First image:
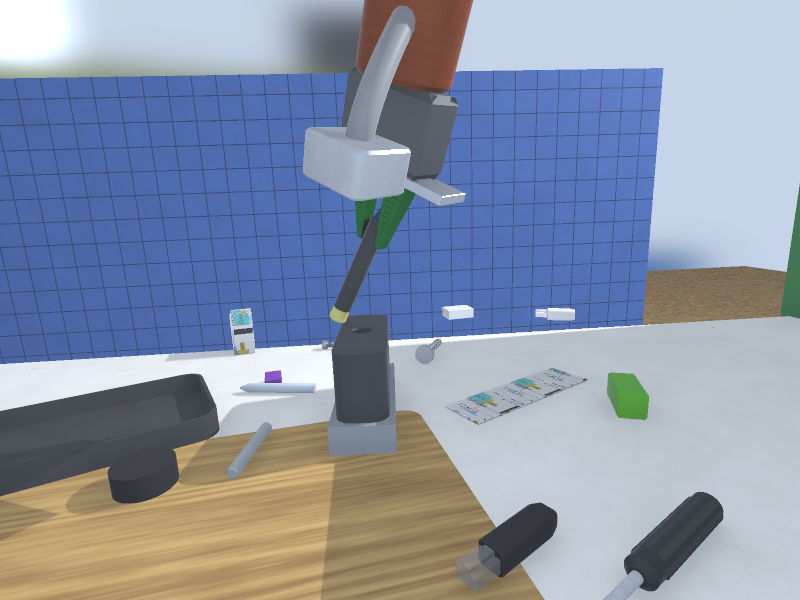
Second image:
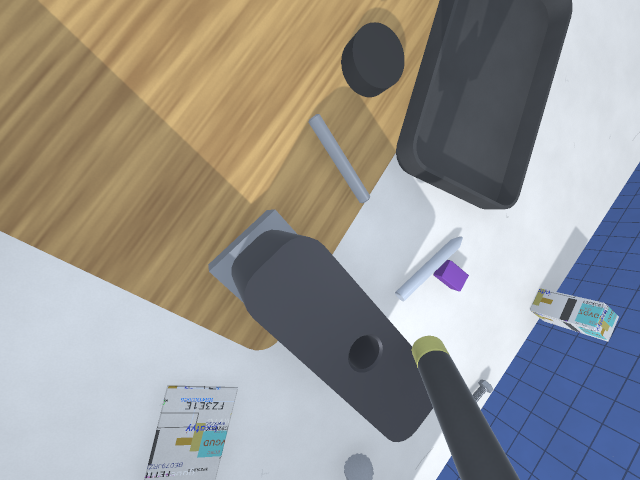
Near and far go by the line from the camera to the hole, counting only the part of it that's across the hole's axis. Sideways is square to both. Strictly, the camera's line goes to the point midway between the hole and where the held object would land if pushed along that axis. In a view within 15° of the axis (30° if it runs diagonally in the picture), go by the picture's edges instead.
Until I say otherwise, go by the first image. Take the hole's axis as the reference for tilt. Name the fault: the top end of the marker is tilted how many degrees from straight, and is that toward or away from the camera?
10 degrees toward the camera
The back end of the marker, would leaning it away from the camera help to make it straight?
Yes
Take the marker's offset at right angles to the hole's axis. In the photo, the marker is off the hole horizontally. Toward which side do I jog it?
The right side
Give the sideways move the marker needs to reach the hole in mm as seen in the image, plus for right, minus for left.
+17.9 mm
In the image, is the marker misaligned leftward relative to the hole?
Yes
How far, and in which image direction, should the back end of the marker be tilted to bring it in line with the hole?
25° to the left
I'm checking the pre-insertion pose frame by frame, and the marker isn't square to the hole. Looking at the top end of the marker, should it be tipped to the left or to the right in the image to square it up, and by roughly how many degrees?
To the left, about 25°
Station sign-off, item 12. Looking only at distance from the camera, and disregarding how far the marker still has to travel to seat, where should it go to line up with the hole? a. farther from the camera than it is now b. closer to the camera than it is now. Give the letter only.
b
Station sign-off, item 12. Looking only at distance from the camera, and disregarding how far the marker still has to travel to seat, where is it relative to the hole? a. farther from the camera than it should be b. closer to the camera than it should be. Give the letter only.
a
